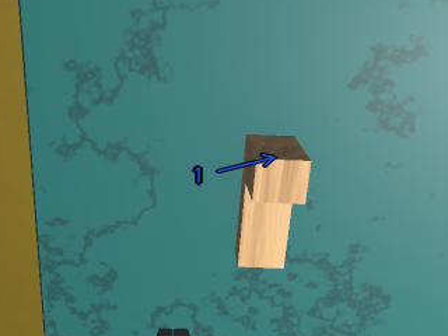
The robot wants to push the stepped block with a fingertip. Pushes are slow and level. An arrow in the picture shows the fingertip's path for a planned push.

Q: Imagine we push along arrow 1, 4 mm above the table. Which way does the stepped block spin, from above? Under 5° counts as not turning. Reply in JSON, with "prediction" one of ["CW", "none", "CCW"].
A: {"prediction": "CW"}
